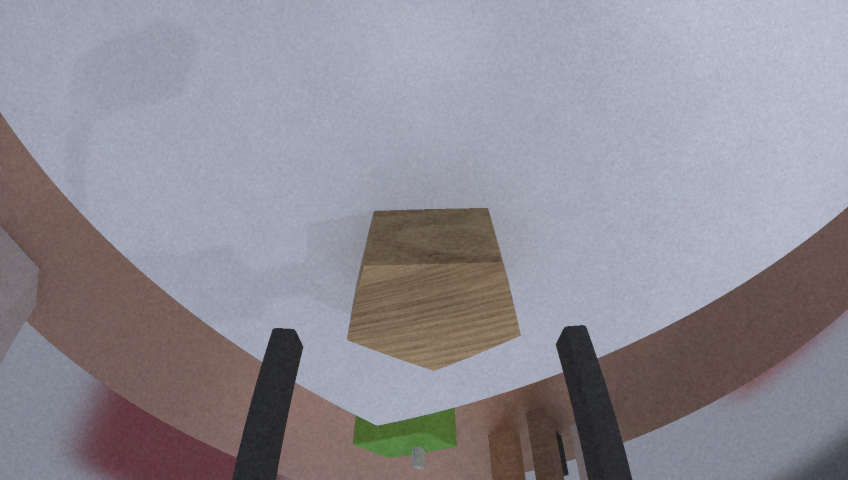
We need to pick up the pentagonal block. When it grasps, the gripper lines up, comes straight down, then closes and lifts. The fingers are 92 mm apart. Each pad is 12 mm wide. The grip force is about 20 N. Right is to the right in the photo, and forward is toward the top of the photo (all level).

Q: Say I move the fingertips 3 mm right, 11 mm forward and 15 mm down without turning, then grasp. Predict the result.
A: The fingers miss it, and close on air.
